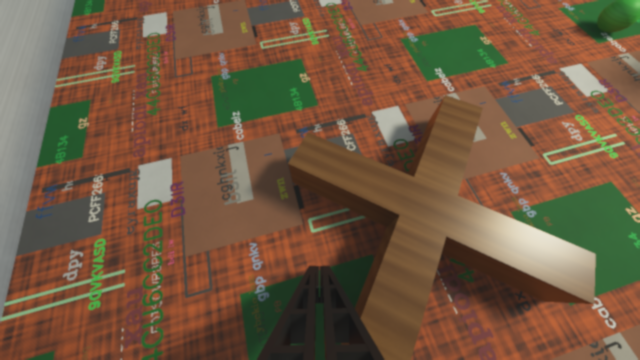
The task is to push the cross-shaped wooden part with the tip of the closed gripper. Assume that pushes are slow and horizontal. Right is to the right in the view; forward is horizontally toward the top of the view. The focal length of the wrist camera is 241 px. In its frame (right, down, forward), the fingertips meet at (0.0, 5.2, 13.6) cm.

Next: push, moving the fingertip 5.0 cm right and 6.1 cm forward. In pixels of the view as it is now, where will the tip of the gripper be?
(393, 175)

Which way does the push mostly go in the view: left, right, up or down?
up

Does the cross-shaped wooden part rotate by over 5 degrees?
Yes

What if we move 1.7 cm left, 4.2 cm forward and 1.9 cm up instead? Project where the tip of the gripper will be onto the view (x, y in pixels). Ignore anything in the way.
(288, 190)

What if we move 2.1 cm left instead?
(281, 272)

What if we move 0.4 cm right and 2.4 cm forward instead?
(325, 229)

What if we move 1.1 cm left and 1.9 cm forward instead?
(301, 237)

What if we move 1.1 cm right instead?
(338, 272)

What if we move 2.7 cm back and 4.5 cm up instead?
(318, 347)
